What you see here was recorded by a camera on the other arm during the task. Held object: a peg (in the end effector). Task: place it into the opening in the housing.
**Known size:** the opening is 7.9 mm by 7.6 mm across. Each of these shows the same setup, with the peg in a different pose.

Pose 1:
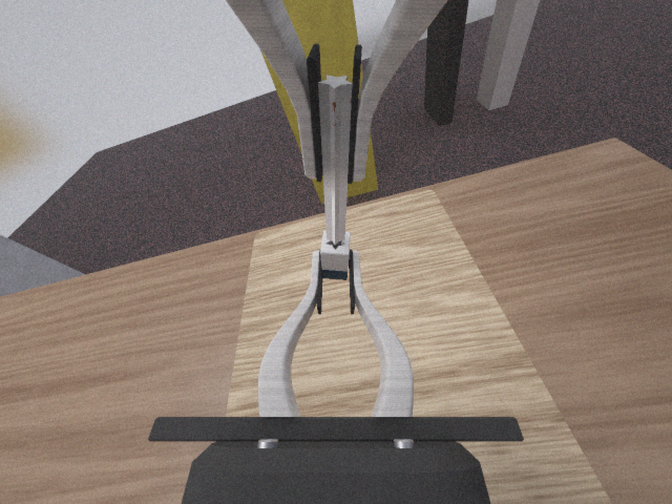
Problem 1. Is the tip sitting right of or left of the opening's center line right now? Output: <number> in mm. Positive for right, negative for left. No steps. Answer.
0

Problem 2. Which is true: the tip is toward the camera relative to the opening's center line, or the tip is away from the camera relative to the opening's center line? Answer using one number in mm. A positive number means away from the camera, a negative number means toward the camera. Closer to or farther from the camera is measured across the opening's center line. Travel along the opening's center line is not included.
0
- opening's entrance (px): (335, 241)
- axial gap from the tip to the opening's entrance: 3 mm

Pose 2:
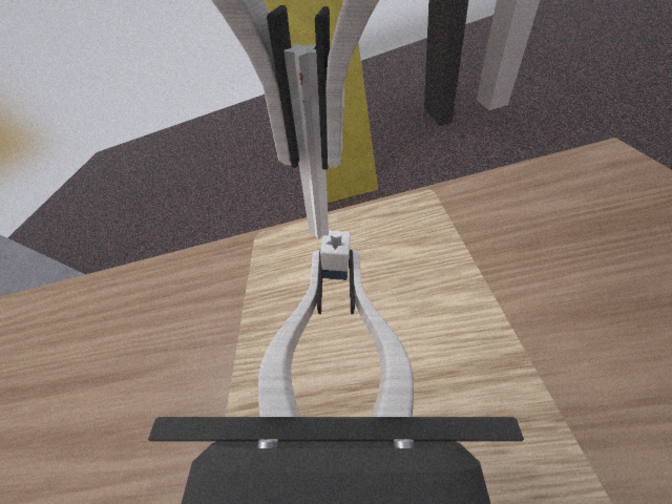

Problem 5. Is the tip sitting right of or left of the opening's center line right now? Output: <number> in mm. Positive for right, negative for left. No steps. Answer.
-6

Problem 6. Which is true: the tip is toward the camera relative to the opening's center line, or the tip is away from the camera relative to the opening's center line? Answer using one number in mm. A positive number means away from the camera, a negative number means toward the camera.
-1
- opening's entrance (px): (335, 241)
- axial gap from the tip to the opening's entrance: 8 mm

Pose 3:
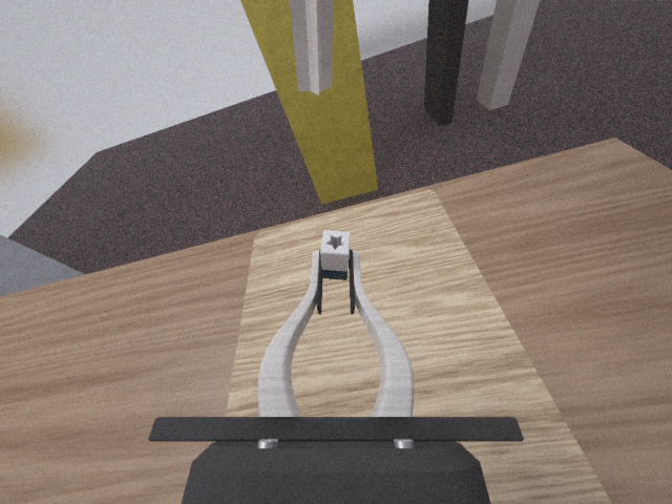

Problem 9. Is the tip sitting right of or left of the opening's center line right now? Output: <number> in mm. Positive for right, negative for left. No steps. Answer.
-5

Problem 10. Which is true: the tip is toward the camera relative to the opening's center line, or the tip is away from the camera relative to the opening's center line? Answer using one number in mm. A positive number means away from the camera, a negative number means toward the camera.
-1
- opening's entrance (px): (335, 241)
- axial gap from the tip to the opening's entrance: 57 mm

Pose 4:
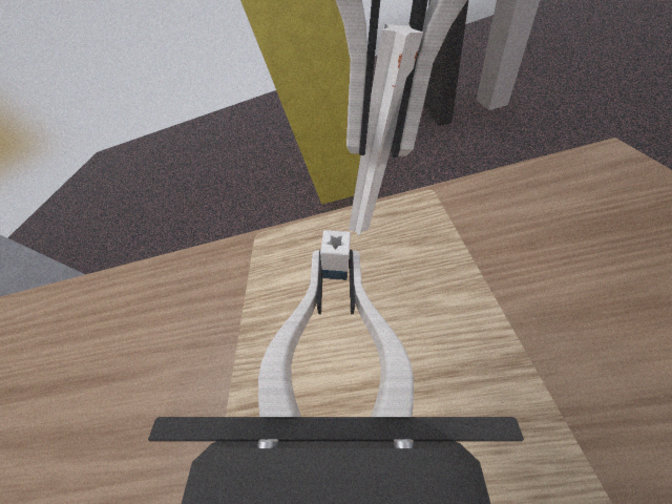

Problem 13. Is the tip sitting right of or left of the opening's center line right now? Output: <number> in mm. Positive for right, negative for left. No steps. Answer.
+8

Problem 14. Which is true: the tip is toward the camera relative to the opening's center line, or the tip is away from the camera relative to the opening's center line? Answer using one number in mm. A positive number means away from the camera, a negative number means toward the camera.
-2
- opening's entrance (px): (335, 241)
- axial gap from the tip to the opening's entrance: 12 mm

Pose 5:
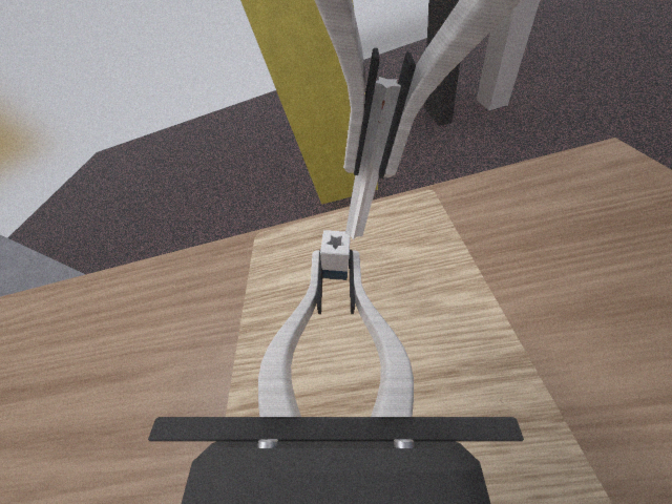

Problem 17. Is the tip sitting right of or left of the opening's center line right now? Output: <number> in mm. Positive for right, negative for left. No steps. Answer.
+8

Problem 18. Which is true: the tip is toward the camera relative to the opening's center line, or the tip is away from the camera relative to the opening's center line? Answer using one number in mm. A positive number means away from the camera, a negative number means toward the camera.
+5
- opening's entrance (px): (335, 241)
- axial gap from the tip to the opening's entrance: 0 mm

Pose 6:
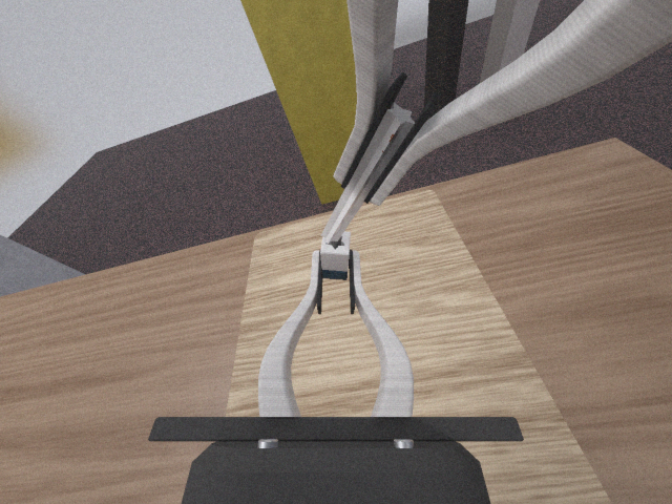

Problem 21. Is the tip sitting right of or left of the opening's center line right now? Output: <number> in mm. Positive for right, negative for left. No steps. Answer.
-3

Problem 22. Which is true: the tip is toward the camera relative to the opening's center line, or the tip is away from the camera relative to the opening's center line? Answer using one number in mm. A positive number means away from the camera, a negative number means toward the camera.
+2
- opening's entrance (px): (335, 241)
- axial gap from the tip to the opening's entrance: 1 mm

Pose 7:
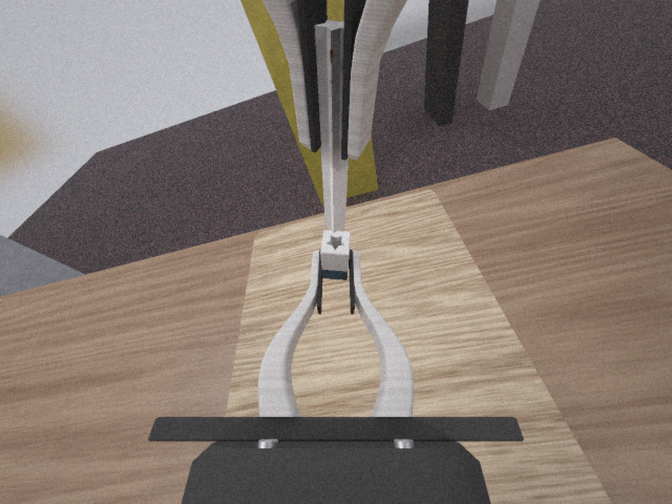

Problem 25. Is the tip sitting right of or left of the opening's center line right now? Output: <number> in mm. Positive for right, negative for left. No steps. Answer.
0

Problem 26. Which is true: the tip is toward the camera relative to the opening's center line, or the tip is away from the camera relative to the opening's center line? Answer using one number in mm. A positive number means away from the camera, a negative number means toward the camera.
-1
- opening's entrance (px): (335, 241)
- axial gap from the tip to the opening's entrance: 12 mm
